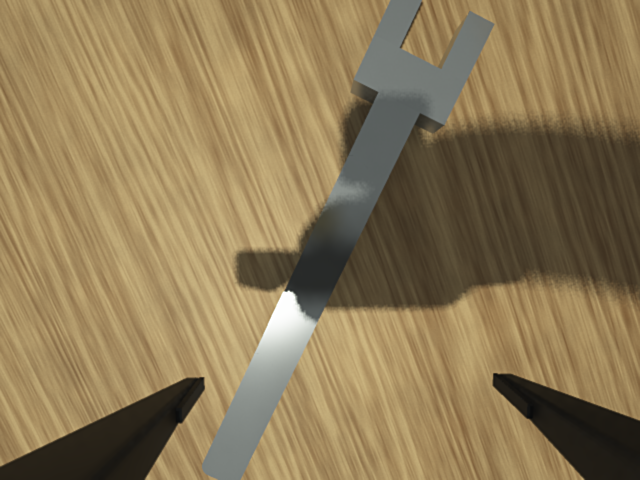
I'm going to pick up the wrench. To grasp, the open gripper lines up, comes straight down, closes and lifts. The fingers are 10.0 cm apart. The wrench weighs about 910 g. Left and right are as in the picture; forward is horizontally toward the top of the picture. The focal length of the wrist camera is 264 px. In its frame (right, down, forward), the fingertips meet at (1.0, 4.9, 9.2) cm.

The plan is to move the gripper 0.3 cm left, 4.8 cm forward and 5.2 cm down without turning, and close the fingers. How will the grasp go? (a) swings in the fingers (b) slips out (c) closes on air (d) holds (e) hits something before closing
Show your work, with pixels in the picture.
Open fingertips: (237, 235) and (425, 234)
Their height above the table: 1.8 cm
Way in: clear.
Between the pads: nothing. They close 0.4 cm short of it.
Answer: c
